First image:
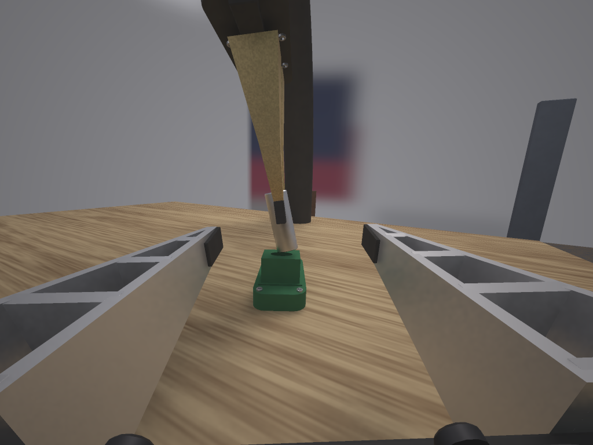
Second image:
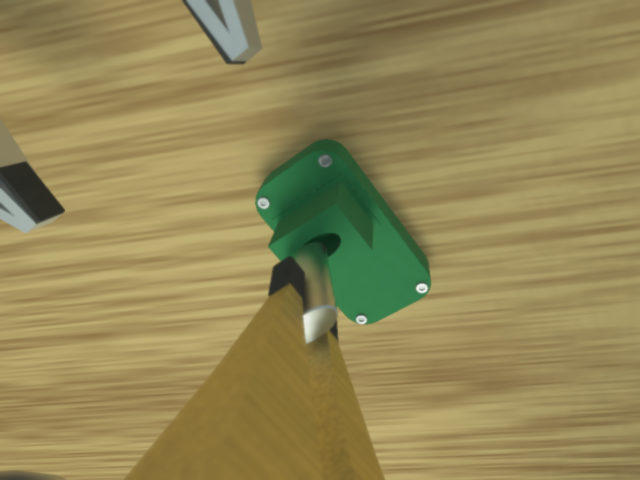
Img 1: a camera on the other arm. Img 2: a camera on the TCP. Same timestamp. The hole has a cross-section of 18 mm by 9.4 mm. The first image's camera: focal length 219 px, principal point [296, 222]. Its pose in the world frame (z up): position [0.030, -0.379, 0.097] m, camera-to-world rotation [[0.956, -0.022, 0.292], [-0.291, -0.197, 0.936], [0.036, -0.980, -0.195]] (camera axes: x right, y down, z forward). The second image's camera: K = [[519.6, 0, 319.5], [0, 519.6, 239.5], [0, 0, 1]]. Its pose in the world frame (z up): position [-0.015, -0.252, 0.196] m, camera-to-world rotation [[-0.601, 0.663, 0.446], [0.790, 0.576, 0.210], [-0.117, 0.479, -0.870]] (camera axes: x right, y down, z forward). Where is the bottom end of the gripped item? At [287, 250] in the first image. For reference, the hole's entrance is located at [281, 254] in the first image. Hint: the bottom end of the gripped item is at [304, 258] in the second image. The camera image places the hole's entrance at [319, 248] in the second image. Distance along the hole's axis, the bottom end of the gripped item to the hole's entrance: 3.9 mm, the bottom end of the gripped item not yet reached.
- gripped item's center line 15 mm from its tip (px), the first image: [284, 232]
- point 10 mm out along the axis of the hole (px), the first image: [281, 242]
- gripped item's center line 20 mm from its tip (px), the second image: [306, 282]
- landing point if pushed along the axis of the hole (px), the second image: [306, 252]
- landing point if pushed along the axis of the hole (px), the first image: [287, 254]
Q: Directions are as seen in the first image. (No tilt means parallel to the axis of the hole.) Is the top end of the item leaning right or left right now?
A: Left
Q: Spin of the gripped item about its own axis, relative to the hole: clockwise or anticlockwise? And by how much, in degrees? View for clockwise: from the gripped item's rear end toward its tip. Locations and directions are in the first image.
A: 1° clockwise
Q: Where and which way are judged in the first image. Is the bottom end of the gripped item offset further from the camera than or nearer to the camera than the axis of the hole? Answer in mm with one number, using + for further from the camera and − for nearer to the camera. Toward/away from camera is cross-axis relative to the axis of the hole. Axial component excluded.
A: -1.3
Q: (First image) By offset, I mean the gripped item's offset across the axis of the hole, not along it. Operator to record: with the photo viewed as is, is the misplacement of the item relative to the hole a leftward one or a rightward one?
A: Rightward
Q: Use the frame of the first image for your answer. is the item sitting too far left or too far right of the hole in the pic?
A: too far right
